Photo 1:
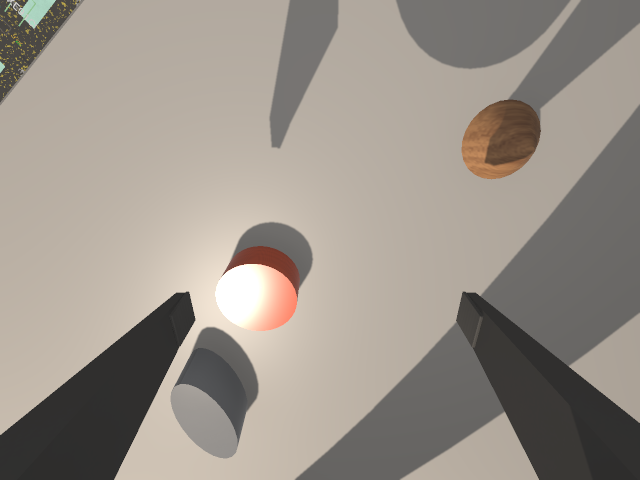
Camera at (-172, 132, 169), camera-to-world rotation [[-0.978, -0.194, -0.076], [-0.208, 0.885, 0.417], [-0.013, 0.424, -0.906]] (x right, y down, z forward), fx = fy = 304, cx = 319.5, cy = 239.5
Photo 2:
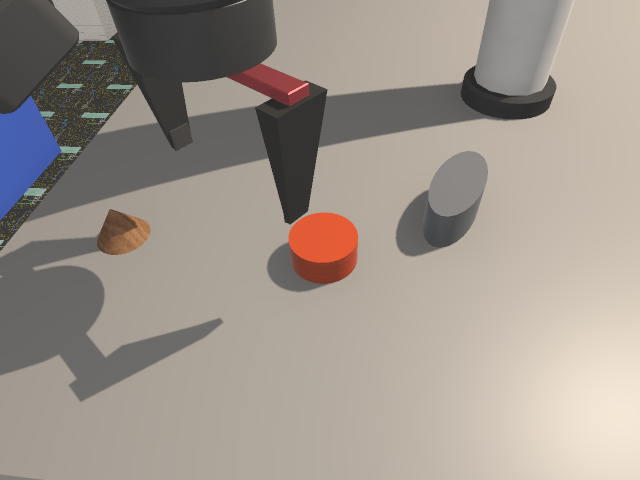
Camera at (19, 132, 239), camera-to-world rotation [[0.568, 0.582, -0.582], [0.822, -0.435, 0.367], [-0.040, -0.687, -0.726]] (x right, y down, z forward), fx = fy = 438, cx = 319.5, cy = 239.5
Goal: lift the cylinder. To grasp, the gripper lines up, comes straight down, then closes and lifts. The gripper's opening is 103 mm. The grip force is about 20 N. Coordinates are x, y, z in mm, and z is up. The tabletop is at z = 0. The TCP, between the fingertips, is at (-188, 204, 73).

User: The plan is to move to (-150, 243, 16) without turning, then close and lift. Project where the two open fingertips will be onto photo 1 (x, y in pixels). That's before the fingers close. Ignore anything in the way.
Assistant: (164, 288) and (335, 288)

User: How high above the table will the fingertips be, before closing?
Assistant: 16 mm

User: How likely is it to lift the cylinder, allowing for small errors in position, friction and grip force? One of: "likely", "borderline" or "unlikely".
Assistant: likely
